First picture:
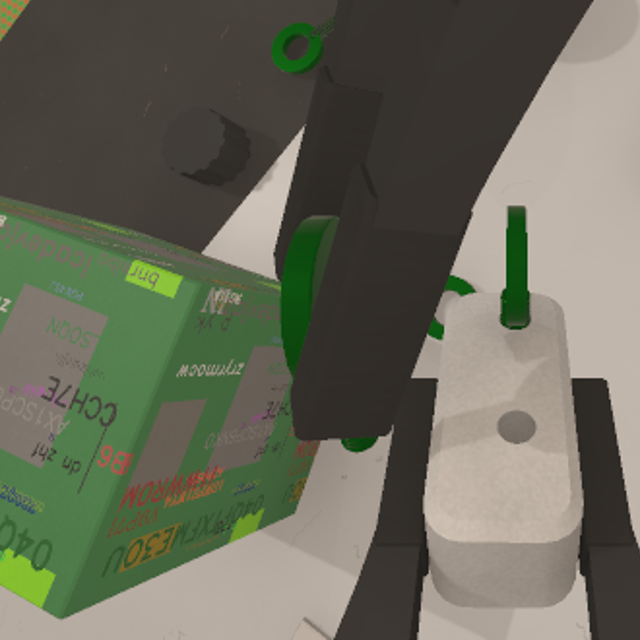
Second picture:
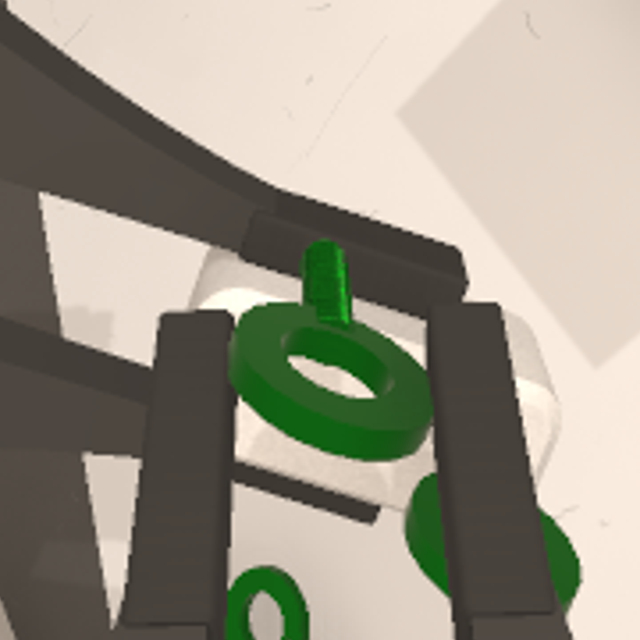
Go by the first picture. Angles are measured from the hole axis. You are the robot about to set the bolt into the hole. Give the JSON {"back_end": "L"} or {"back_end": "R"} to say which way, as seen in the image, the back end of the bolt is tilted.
{"back_end": "L"}

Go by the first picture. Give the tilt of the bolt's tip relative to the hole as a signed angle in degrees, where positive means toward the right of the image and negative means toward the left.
+2.8°

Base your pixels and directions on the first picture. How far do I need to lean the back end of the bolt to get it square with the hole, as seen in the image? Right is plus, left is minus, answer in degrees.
2.8°

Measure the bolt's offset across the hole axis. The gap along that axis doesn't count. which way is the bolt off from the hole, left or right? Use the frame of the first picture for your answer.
left

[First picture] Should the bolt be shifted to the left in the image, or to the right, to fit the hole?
It should be shifted to the right.

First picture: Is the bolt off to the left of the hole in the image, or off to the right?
It's off to the left.

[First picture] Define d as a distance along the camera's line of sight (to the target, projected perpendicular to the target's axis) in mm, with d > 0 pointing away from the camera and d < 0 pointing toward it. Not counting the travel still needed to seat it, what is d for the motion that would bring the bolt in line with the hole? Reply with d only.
1

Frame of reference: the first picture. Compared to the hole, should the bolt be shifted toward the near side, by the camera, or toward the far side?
Toward the far side, 1 mm.
